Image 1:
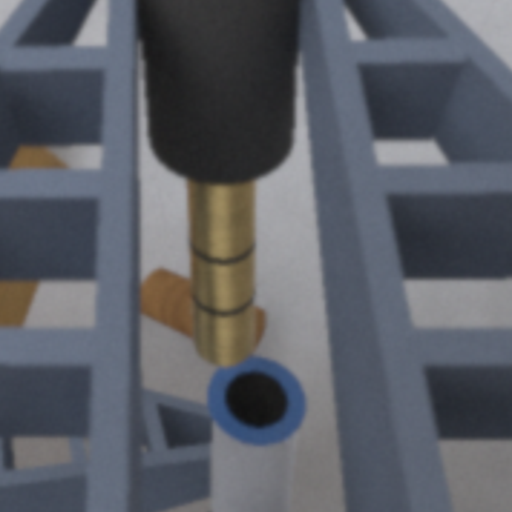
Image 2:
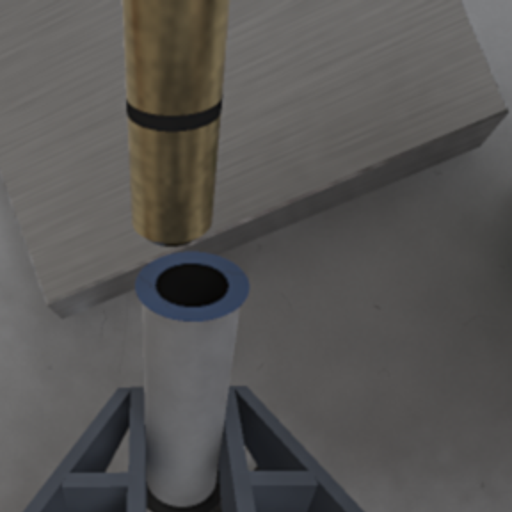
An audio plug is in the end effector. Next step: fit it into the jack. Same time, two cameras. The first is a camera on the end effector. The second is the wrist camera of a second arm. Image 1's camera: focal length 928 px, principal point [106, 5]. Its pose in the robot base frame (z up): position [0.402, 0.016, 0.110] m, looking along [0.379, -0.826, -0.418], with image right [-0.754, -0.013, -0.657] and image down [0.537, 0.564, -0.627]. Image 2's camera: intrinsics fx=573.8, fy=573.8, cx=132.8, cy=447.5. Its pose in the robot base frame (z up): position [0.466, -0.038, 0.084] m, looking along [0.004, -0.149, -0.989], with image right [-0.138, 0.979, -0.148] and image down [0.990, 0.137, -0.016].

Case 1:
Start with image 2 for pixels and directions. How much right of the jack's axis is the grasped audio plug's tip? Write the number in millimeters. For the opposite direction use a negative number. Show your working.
Tip at [171, 230], jack at [191, 284]
Gap along the axis ≈ 7.4 mm
Pushed straight in, it lands at [170, 306]
Its miss has a component of 21.0 px left
Scale that way ≈ 10.95 px/mm
Offset = 21.0 / 10.95 = 1.9 mm
Final answer: -1.9

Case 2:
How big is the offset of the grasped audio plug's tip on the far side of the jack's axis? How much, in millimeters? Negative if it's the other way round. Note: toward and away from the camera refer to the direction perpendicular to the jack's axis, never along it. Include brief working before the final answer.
Image 2: tip at [171, 230], jack at [191, 284]
Image 1: tip at [223, 345], jack at [256, 399]
Let g be the gap along the axis, d the offset away from image 2's camera, and s the offset to the right in image 2
s ≈ -1.9 mm
In image 2 it looks 4.1 mm out along the axis: 0.81 g + 0.59 d + 0.01 s = 4.1
In image 1 it looks -3.6 mm across the axis (right is positive): 0.96 d + 0.29 s = -3.6
Solving: g = 7.4 mm, d = -3.2 mm
Final answer: -3.2

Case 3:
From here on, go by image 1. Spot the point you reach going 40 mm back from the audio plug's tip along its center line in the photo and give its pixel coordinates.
[219, 41]

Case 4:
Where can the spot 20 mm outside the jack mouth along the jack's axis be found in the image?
[262, 277]

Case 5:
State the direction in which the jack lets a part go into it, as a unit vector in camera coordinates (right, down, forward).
[0.06, 0.82, 0.56]

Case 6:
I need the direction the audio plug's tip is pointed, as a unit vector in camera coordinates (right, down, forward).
[0.08, 0.82, 0.56]

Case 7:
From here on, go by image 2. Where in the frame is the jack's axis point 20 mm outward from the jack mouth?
[206, 29]

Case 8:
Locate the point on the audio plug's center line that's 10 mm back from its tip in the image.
[174, 93]

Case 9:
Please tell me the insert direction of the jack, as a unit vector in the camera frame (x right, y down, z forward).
[0.03, 0.62, 0.79]

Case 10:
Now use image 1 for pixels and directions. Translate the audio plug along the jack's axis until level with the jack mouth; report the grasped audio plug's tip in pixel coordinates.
[222, 387]
